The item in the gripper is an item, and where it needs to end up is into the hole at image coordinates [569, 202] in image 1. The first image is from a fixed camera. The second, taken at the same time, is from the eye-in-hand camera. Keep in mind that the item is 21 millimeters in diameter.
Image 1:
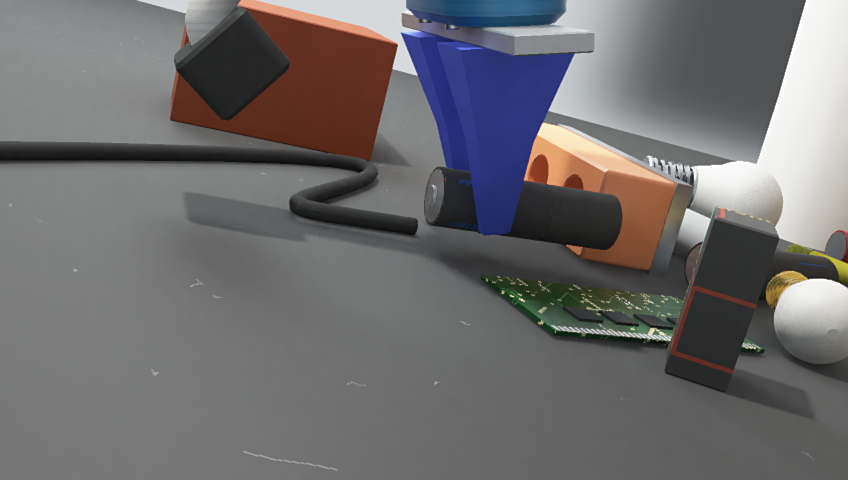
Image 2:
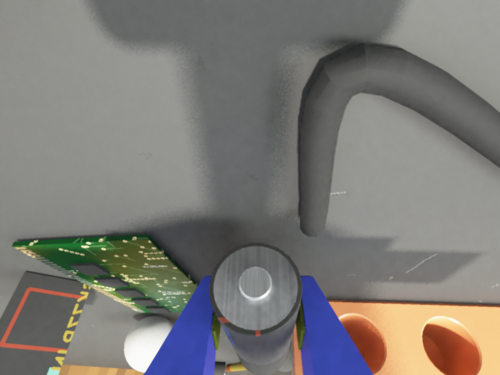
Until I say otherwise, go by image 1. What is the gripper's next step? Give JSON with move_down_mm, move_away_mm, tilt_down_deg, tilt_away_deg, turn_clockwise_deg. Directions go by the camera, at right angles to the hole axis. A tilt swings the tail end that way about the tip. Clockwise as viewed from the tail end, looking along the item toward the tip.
{"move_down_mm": -4.8, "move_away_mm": 39.5, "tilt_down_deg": -2, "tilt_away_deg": 2, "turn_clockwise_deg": 0}
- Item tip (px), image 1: [608, 222]
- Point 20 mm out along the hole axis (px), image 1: [525, 193]
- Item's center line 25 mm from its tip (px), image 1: [548, 213]
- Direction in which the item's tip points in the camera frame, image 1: [0.93, 0.13, 0.33]
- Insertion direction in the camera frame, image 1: [0.94, 0.17, 0.31]
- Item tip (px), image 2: [262, 345]
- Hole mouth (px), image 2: [357, 343]
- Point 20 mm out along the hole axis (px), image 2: [372, 334]
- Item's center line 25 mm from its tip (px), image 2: [261, 331]
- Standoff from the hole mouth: 1.8 mm
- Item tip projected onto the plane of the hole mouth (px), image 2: [262, 346]
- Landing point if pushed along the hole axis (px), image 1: [612, 223]
